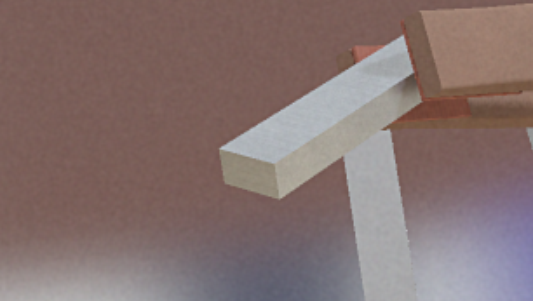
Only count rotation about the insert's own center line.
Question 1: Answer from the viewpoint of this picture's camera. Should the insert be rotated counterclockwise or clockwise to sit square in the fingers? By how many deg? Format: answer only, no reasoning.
Counterclockwise, 31 degrees

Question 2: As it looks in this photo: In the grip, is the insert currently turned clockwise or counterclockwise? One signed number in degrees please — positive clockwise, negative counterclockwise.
31
